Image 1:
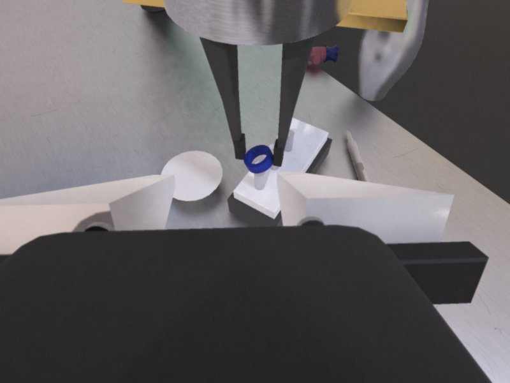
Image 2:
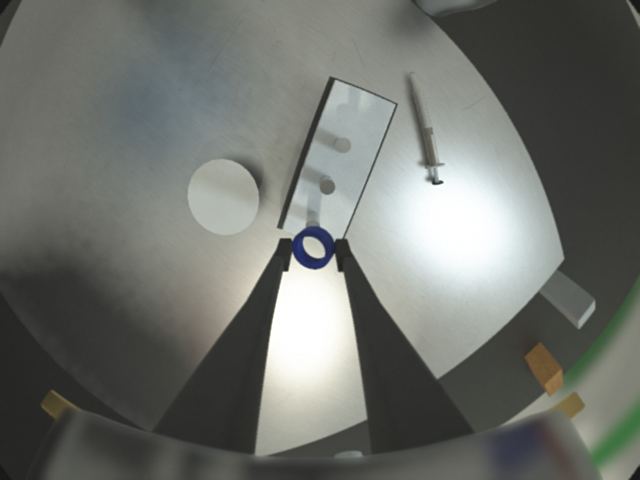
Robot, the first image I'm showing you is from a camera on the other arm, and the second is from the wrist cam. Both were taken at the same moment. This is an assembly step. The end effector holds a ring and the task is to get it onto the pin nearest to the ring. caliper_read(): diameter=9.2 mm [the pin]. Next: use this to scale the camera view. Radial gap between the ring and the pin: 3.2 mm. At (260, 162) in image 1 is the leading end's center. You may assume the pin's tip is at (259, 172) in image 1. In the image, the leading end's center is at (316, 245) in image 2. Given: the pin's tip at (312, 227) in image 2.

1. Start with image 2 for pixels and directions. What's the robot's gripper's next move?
Swing the ring's tail end 21° right, pivoting on its leading end. Shift the ring 3.9 mm closer to the camera. Then guide it straight on.
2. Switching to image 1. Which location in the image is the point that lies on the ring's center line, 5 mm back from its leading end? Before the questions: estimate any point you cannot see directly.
(258, 158)
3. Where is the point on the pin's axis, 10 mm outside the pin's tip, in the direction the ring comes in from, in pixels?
(259, 164)
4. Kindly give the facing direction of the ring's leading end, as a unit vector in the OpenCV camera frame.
[0.37, 0.57, 0.73]
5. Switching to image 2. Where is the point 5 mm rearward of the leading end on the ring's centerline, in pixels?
(312, 248)
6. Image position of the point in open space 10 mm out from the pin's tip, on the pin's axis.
(312, 233)
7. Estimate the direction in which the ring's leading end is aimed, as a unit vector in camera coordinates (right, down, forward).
[0.34, -0.36, 0.87]
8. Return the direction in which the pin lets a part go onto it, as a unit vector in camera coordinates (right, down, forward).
[-0.02, -0.38, 0.92]
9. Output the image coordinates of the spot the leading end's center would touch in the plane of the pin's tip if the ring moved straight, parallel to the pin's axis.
(315, 233)
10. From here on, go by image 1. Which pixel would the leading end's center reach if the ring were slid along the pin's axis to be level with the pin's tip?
(260, 176)
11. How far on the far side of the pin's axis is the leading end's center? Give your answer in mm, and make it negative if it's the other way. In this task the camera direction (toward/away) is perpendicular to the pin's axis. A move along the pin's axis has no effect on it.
-4.2
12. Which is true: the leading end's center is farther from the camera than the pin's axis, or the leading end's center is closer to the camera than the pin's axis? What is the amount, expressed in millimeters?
4.2 mm closer
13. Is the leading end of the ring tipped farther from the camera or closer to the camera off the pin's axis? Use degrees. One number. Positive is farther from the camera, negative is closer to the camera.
-4
